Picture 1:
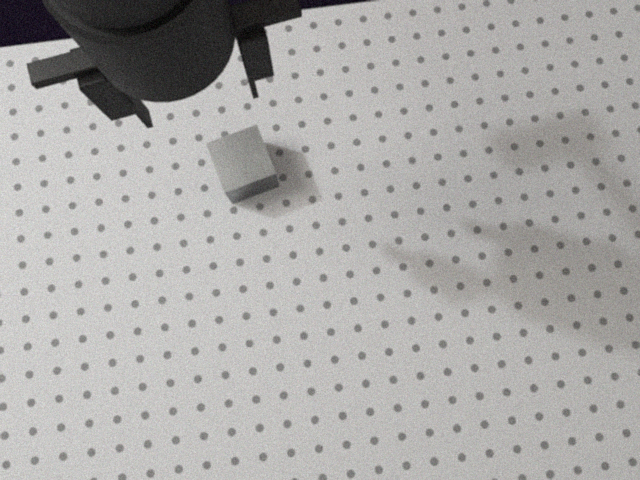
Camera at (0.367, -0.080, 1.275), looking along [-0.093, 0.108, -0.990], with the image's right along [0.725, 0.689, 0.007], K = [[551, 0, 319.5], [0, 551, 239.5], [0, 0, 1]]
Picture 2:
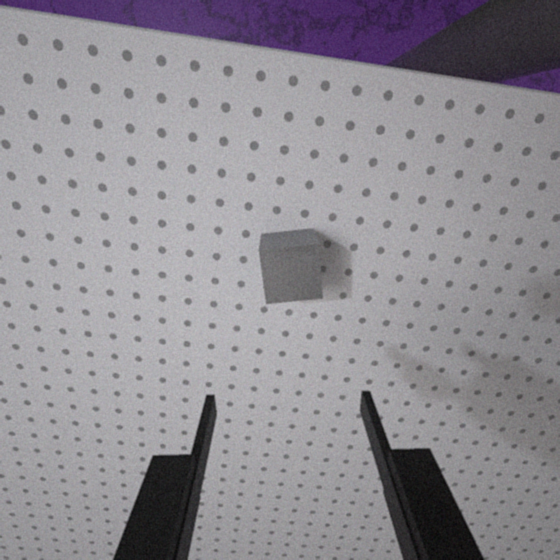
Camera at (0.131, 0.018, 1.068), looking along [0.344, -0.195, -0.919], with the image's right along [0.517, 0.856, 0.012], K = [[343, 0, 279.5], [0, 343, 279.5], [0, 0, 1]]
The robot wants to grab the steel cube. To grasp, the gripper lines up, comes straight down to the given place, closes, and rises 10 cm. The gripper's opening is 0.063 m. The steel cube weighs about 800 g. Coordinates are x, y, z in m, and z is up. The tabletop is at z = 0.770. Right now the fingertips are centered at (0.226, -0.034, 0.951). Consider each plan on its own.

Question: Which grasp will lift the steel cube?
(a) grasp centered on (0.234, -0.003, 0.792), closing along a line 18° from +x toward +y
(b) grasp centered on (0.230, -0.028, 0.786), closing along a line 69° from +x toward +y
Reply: (b)
